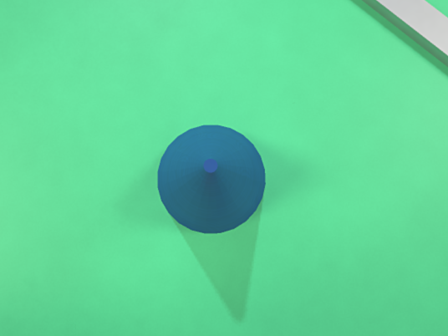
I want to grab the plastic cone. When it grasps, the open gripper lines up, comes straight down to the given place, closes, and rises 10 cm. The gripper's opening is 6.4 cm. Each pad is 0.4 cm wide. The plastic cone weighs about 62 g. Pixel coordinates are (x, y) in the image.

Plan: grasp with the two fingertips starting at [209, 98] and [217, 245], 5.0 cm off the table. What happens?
It's held firmly, and lifts cleanly.
